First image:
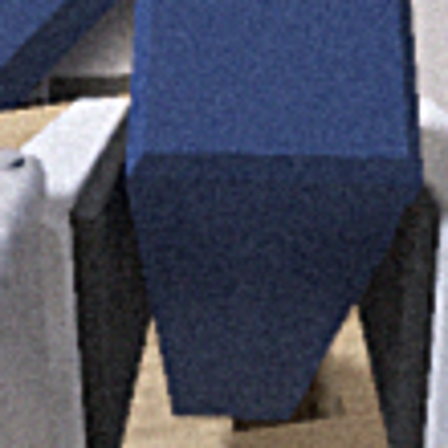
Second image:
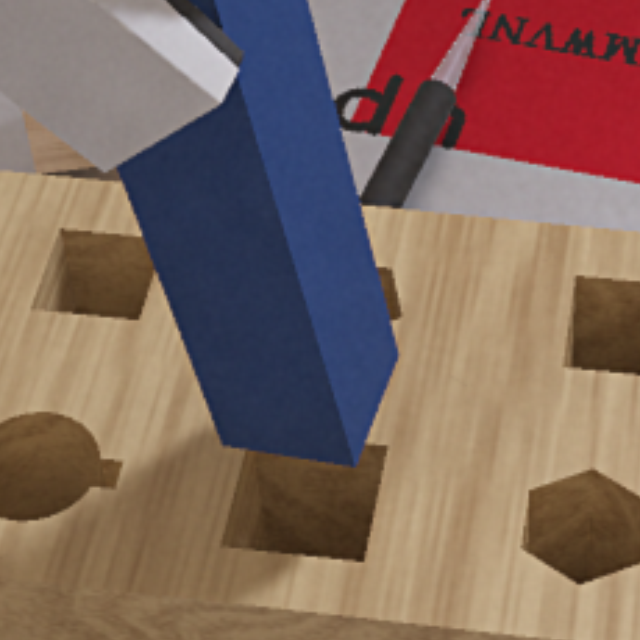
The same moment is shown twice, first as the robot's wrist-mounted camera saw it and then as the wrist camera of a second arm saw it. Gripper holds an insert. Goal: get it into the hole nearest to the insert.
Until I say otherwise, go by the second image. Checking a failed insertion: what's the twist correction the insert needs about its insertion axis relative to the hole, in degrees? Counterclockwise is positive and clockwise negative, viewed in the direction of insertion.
8°
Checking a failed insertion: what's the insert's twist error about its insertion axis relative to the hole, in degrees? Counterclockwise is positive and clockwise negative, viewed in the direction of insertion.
-8°
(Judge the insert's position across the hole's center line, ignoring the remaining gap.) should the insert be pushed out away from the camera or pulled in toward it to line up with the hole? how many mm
pulled in toward the camera, 7.8 mm
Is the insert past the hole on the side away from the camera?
Yes
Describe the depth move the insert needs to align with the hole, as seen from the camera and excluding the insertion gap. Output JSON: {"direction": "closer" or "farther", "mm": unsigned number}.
{"direction": "closer", "mm": 7.8}
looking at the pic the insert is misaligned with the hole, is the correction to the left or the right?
to the left
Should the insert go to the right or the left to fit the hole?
It should go to the left.
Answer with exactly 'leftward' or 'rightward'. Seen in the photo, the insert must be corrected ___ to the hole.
leftward
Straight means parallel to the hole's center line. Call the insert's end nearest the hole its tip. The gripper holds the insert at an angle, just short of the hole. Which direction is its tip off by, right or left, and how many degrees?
Right, 7 degrees
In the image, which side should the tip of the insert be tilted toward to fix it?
Left
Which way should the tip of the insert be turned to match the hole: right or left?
Left
